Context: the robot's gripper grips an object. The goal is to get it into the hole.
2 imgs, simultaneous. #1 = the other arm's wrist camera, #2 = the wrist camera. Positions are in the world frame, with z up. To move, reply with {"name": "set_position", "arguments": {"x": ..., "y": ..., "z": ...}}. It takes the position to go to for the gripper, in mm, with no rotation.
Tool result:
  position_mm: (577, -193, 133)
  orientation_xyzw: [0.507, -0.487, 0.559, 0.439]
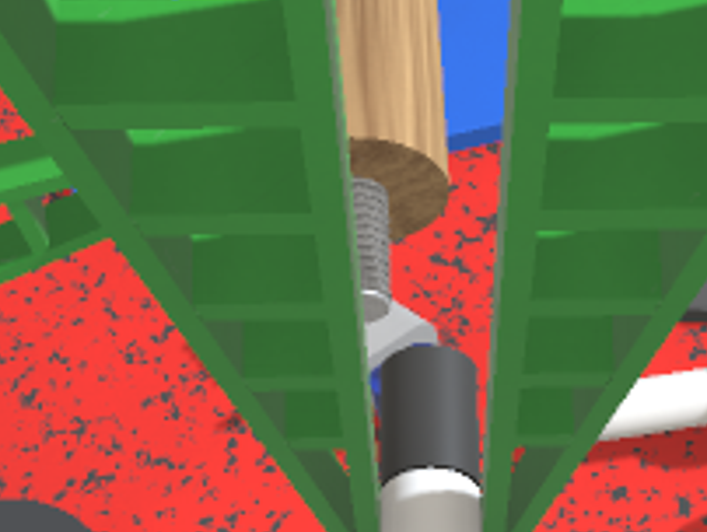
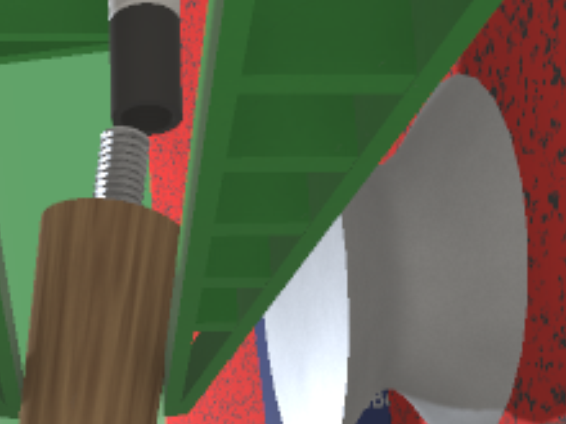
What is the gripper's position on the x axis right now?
577 mm

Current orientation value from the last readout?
[0.507, -0.487, 0.559, 0.439]
